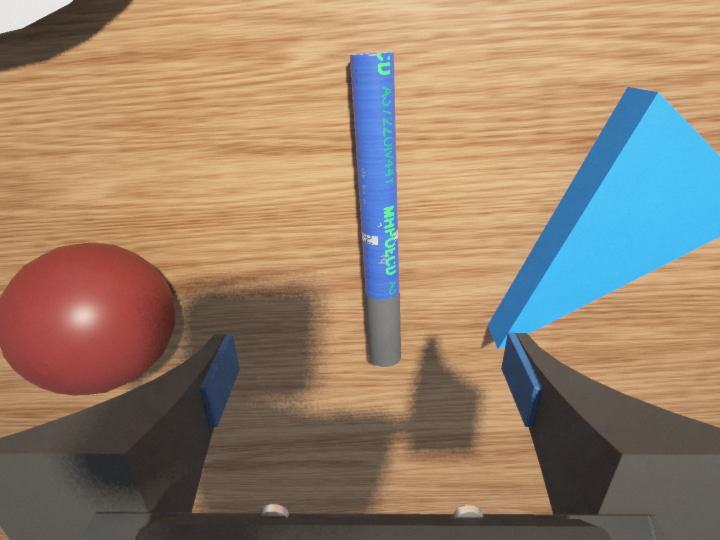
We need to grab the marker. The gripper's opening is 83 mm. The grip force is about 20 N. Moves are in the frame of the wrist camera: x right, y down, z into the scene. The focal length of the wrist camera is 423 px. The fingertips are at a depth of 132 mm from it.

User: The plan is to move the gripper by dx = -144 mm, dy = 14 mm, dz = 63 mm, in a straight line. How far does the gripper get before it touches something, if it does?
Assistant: About 60 mm
